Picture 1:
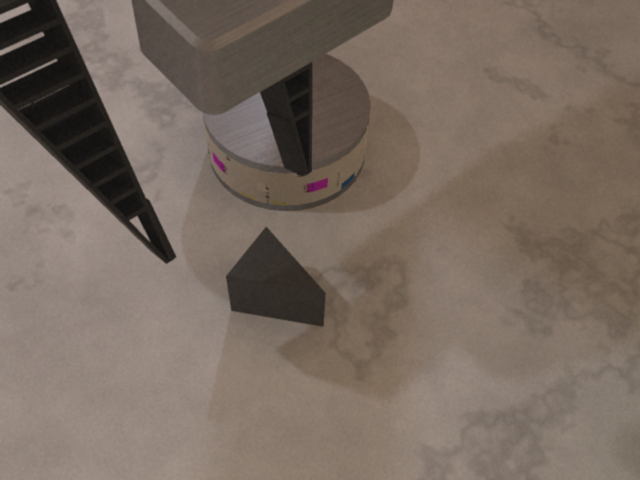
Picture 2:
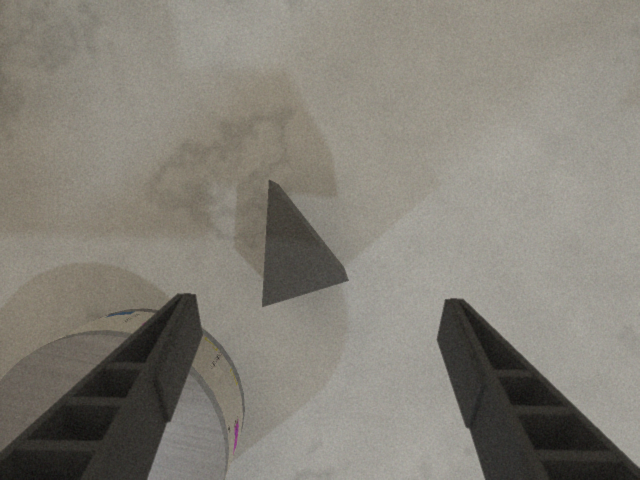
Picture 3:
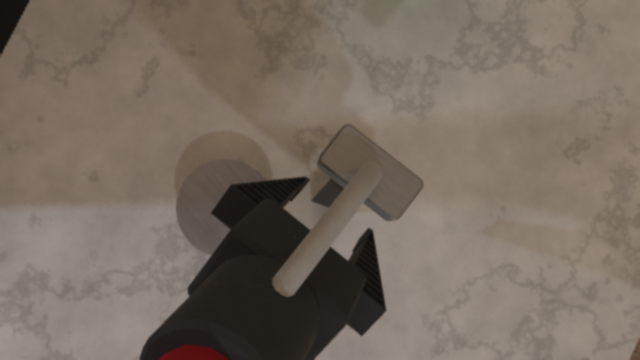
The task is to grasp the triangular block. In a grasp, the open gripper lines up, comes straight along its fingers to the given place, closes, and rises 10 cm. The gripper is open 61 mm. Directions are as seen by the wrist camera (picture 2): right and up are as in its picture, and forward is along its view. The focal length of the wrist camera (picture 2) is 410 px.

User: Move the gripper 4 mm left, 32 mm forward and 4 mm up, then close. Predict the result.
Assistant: A finger catches its edge, and pushes it aside.
